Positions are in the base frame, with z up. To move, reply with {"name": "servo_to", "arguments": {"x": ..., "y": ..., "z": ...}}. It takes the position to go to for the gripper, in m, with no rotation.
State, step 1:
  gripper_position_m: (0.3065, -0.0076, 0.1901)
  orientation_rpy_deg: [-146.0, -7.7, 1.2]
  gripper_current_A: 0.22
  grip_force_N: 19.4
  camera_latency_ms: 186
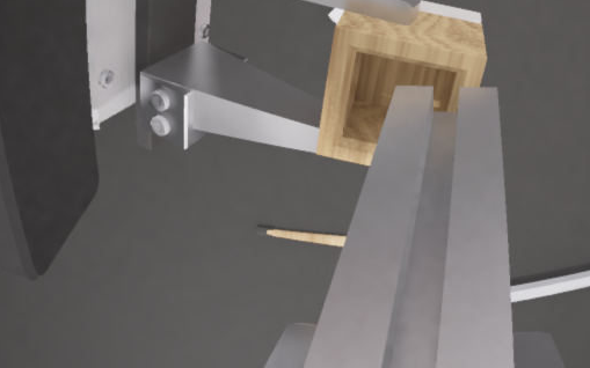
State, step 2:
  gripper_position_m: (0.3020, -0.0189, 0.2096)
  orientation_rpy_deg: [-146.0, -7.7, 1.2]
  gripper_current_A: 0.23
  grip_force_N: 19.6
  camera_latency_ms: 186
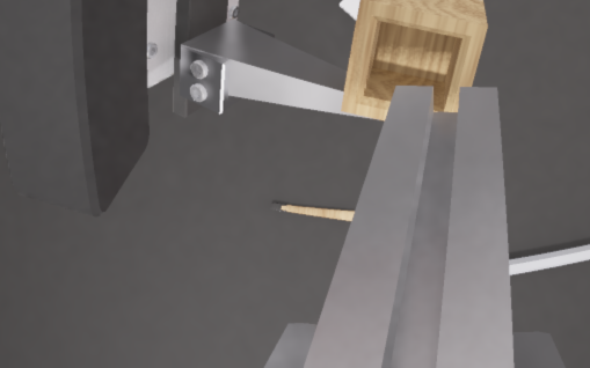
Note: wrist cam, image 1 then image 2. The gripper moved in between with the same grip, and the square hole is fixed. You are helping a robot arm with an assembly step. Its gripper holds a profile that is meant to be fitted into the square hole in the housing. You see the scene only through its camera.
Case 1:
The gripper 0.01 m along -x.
{"name": "servo_to", "arguments": {"x": 0.2920, "y": -0.0189, "z": 0.2096}}

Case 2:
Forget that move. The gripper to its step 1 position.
{"name": "servo_to", "arguments": {"x": 0.3065, "y": -0.0076, "z": 0.1901}}

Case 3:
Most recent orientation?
[-146.0, -7.7, 1.2]
